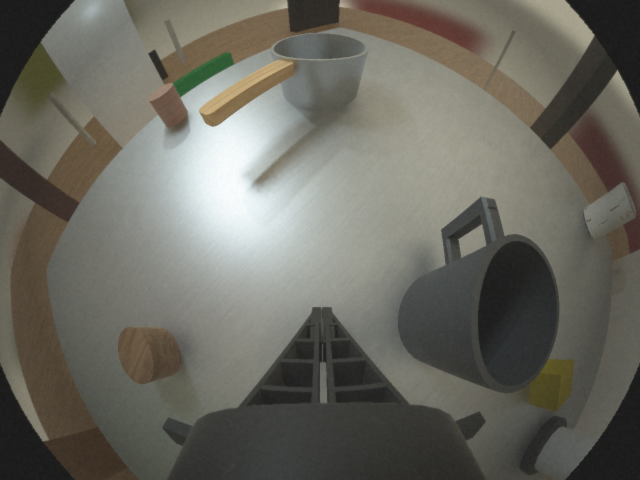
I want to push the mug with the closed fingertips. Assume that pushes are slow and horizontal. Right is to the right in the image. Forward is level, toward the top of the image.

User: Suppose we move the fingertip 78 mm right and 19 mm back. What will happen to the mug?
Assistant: It slides, and turns counterclockwise by about 35° (seen from above).

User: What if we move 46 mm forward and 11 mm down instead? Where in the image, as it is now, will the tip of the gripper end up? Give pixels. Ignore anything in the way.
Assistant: (321, 253)
